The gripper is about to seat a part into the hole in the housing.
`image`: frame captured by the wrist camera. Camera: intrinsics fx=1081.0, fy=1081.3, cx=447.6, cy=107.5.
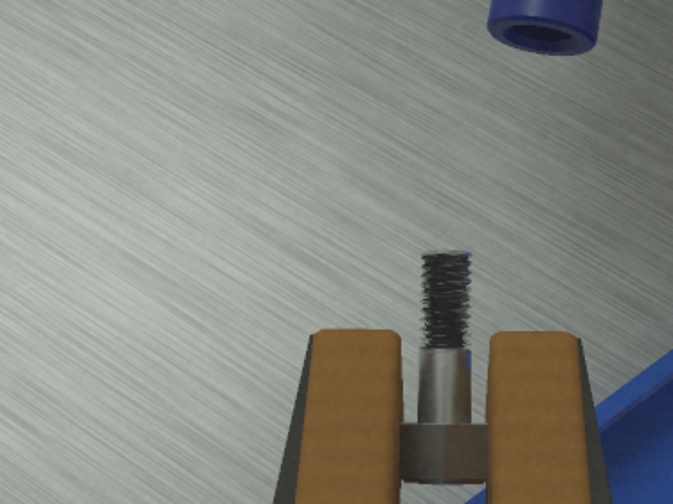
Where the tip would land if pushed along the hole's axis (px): [484, 46]
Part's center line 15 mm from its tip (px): [444, 391]
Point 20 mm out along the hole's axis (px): [510, 214]
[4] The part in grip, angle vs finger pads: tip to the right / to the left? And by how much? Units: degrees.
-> 0°
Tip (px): [446, 252]
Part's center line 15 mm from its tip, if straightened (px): [421, 388]
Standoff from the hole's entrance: 25 mm
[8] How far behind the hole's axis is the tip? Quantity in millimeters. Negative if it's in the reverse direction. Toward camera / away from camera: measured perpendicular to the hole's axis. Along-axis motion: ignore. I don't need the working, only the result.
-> 7
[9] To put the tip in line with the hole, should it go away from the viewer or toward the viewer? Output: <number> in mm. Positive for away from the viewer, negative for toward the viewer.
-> -7
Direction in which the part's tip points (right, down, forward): [0.01, -0.97, 0.25]
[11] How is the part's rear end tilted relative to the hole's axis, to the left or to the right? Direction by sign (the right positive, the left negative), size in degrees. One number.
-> 10
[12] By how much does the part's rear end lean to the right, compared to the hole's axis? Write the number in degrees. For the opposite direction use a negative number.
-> 10
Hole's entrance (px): [540, 38]
